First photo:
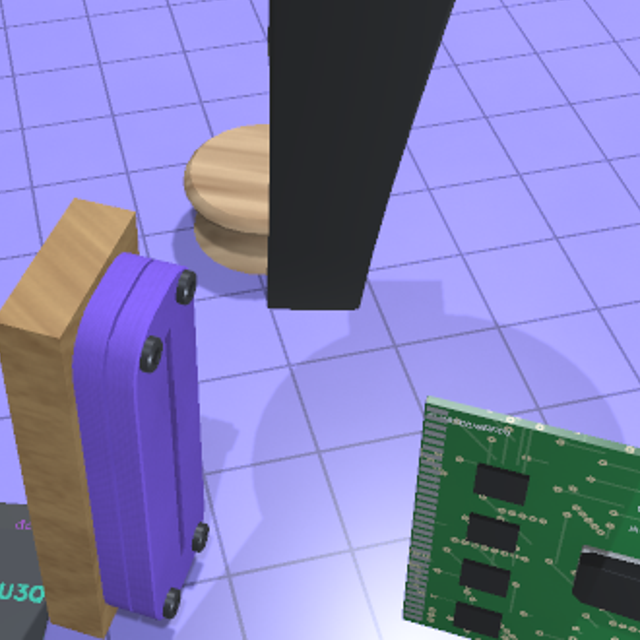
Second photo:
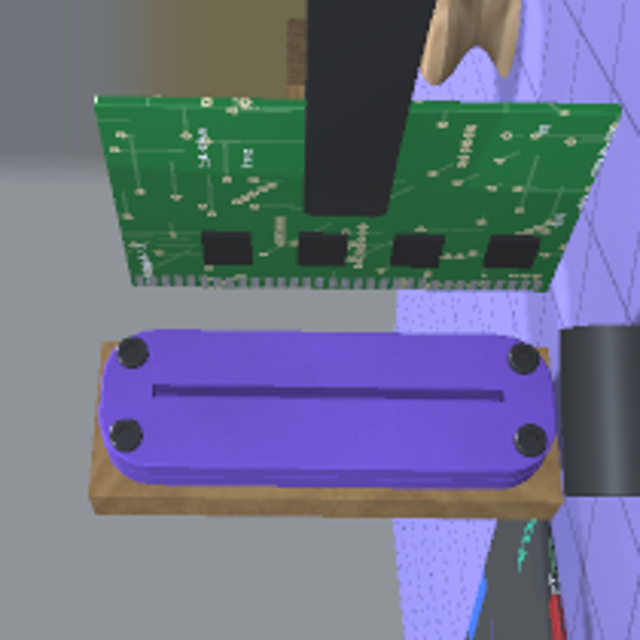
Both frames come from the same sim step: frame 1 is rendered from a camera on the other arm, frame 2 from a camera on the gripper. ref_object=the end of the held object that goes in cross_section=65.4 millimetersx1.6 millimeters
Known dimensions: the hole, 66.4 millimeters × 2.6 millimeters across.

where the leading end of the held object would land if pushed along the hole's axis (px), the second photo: (328, 393)
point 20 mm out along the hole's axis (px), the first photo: (276, 479)
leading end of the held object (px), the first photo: (413, 516)
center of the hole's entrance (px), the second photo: (328, 393)
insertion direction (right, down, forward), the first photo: [-0.95, -0.21, 0.24]
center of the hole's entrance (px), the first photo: (176, 452)
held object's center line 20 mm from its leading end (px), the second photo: (346, 223)
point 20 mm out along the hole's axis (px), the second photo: (333, 351)
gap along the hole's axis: 46 mm
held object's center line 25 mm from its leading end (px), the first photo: (551, 554)
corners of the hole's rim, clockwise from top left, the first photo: (170, 328), (185, 547), (180, 558), (164, 338)
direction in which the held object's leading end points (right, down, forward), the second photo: [-0.02, 0.50, 0.87]
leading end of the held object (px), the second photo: (340, 285)
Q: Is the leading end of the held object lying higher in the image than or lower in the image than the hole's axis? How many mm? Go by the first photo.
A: 0 mm
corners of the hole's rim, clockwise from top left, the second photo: (154, 384), (502, 389), (503, 402), (153, 397)
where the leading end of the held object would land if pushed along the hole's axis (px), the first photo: (176, 452)
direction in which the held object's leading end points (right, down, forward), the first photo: [-0.95, -0.20, 0.25]
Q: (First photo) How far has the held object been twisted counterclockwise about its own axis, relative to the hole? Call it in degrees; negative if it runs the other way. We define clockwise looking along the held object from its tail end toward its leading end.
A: 0
